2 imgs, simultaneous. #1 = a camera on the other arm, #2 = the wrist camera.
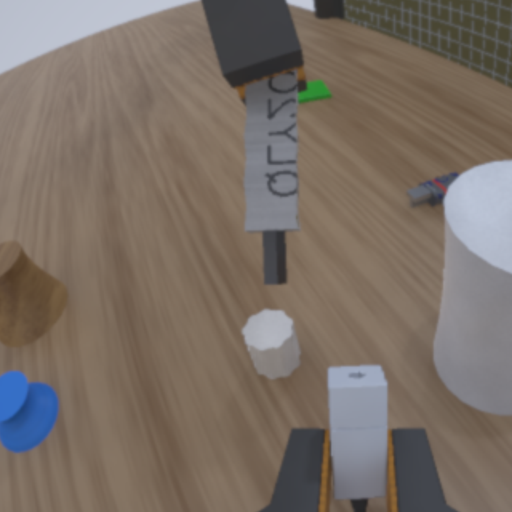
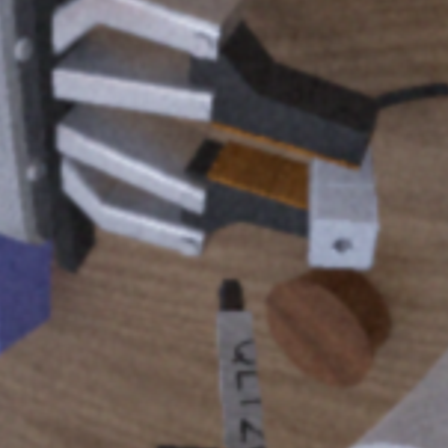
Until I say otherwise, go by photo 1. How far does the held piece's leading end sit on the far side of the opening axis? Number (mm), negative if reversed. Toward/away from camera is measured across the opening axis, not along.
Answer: -19.3
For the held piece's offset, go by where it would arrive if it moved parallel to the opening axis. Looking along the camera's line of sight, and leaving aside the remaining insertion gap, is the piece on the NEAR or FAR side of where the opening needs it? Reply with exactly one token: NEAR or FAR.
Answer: NEAR
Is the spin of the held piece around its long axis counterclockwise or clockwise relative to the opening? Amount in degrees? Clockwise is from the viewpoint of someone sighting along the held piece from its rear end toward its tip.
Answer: Hard to tell from this view: probably between 7.0 degrees clockwise and 25.0 degrees counterclockwise. I'd look again from closer, or from another side.
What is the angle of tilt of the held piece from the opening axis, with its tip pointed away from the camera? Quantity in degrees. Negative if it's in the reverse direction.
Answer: -7.8
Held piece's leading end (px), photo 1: [274, 284]
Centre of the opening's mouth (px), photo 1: [356, 374]
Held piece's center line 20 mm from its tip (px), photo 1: [272, 166]
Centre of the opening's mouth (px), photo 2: [343, 246]
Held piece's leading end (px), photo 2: [230, 285]
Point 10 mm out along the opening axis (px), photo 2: [344, 286]
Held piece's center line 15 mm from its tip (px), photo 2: [237, 362]
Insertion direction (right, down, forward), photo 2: [0.05, -0.65, 0.76]
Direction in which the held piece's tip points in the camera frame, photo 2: [-0.08, -0.65, 0.75]
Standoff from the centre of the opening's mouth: 23.9 mm
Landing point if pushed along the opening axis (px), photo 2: [240, 184]
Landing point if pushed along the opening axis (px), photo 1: [283, 415]
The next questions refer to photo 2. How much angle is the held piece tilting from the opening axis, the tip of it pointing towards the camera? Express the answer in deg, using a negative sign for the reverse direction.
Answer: 0.1
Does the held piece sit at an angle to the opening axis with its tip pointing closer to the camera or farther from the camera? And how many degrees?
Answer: 0.1 degrees closer
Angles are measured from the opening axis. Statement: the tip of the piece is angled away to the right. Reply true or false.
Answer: false
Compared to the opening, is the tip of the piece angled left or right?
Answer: Left.
